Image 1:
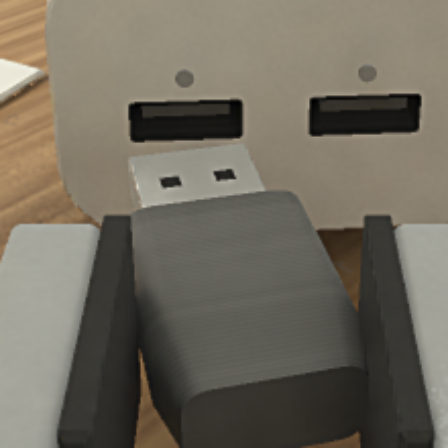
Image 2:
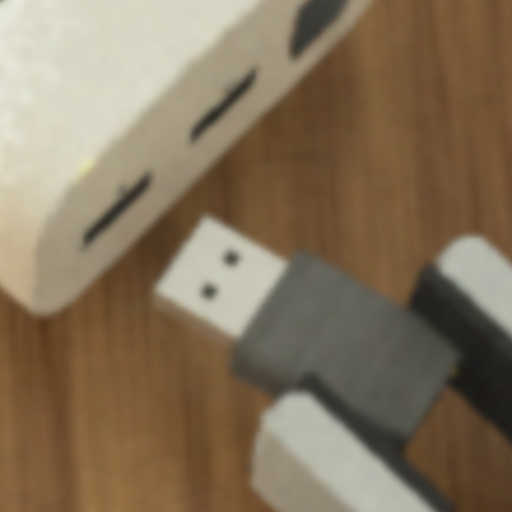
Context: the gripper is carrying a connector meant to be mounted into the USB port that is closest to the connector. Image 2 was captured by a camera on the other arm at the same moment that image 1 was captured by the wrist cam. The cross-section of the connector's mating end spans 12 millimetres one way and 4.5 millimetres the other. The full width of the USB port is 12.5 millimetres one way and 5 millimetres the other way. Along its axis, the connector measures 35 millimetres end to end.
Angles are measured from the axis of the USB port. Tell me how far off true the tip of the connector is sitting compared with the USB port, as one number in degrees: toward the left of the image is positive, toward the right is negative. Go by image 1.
10°
